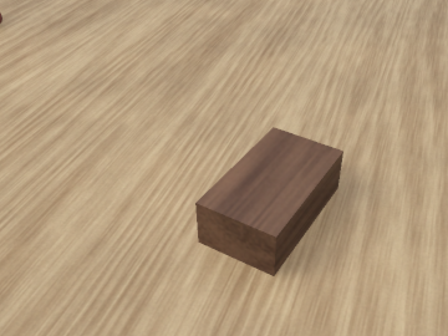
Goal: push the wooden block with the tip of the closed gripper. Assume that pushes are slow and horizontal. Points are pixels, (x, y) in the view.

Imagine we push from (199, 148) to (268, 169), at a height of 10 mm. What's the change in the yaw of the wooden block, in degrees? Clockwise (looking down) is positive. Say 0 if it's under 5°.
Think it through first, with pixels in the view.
In the view, it goes mostly right.
The center of mass is at (273, 194).
The push's line passes above the center of mass.
Pushing right, above the center of mass, turns it clockwise.
Answer: 17
